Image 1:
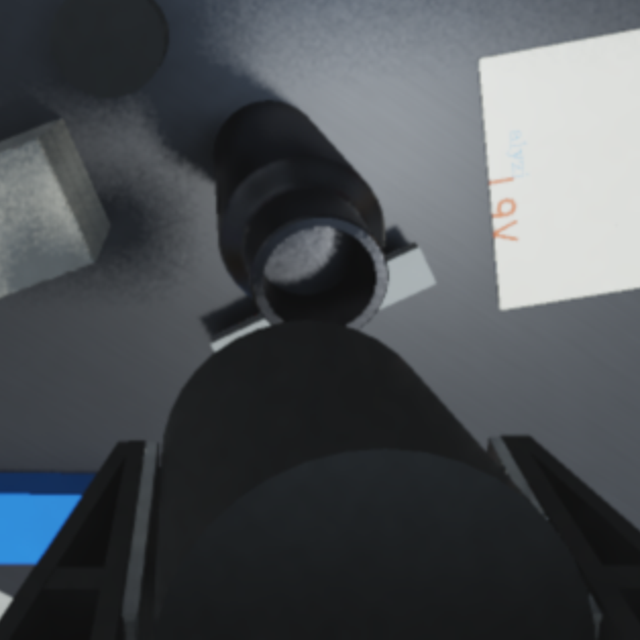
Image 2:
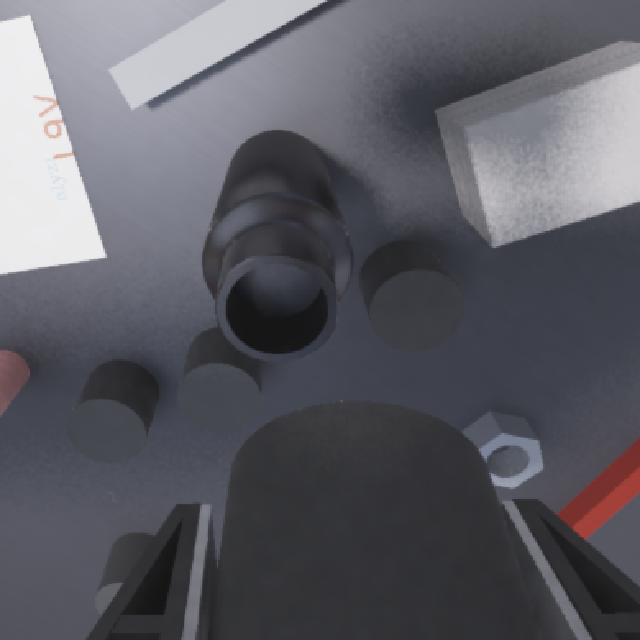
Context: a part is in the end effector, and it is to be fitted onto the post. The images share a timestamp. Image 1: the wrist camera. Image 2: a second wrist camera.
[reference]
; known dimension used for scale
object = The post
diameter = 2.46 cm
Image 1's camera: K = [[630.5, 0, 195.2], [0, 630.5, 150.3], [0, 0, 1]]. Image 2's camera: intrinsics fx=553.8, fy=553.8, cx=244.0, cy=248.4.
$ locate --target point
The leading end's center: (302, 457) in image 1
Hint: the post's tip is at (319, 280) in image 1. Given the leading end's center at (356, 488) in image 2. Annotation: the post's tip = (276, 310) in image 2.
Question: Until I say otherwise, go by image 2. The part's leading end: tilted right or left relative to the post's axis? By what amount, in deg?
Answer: Right, 3°
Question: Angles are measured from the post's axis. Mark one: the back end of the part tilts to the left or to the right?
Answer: left
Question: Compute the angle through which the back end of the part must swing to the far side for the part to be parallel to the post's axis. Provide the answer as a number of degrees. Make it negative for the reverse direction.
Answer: -9
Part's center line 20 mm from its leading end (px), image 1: (353, 601)
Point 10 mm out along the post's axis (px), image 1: (330, 307)
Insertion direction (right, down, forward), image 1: [0.01, -0.23, 0.97]
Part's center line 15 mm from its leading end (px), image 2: (367, 623)
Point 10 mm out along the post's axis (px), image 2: (276, 338)
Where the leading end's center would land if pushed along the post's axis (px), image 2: (326, 310)
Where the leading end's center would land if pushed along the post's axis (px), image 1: (264, 282)
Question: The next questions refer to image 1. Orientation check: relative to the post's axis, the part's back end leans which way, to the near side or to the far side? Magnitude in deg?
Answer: Near side, 8°
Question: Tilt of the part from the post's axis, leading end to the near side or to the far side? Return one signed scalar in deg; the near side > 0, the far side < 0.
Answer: -8
